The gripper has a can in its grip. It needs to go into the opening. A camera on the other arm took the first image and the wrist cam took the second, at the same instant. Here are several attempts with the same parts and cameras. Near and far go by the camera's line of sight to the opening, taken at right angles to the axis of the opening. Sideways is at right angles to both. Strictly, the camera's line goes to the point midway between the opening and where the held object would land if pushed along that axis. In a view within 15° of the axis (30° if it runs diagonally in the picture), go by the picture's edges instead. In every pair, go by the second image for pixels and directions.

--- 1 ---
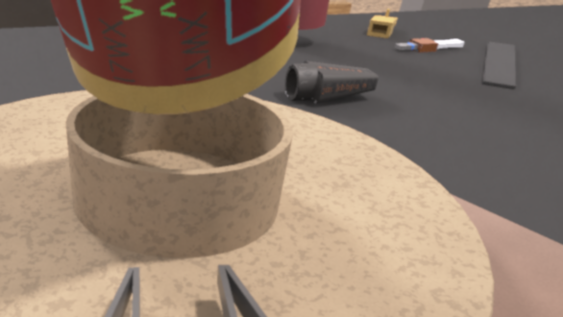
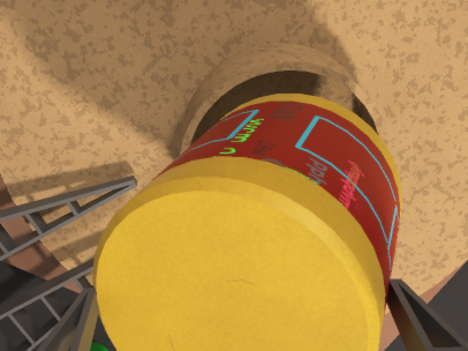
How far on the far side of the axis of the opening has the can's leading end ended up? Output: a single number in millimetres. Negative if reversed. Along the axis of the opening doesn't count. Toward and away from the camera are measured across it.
-0.2

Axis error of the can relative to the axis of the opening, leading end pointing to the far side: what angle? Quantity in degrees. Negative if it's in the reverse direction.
8

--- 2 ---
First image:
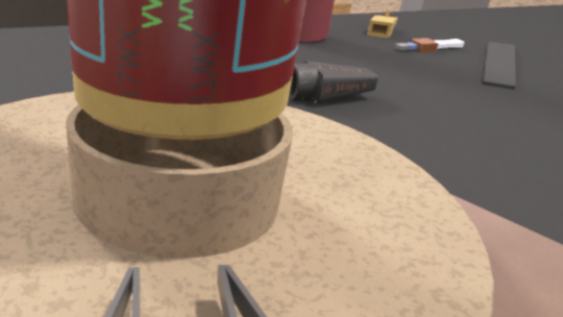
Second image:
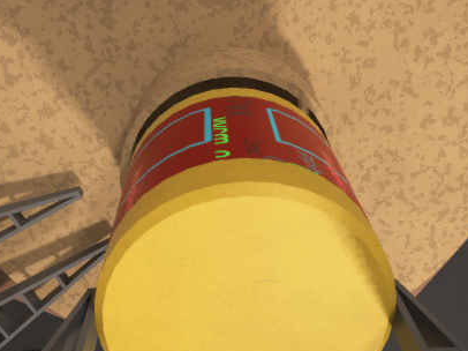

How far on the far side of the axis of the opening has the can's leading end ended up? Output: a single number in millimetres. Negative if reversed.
0.0

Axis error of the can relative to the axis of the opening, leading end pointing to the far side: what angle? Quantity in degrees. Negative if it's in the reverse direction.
0

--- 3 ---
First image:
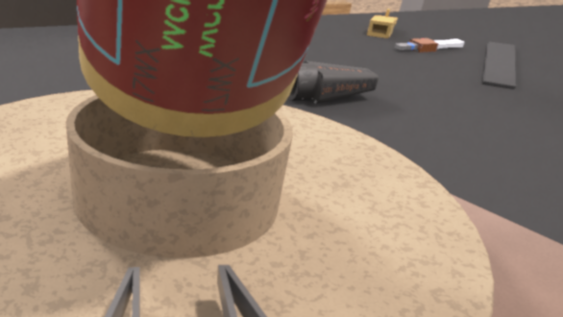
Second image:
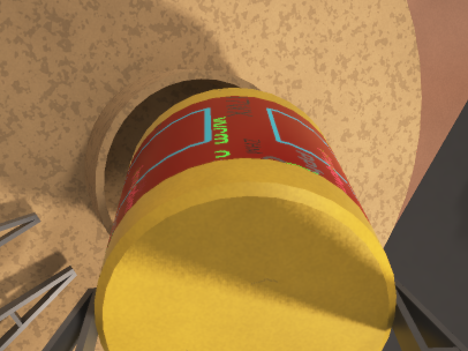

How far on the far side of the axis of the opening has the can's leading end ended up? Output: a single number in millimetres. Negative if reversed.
3.5

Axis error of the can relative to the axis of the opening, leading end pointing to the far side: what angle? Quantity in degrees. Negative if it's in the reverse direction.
8

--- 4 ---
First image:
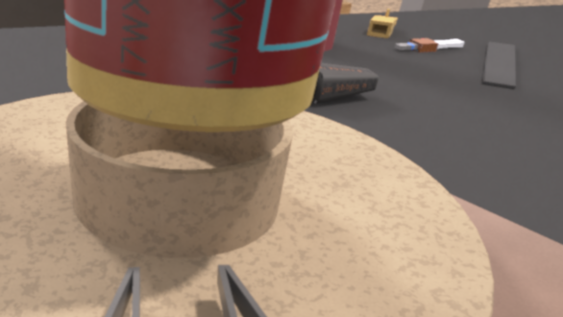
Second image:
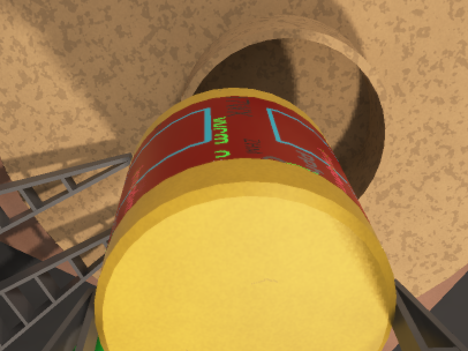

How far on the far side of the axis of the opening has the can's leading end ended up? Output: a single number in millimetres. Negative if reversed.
7.4

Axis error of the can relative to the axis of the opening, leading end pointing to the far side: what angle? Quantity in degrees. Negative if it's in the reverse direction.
-1
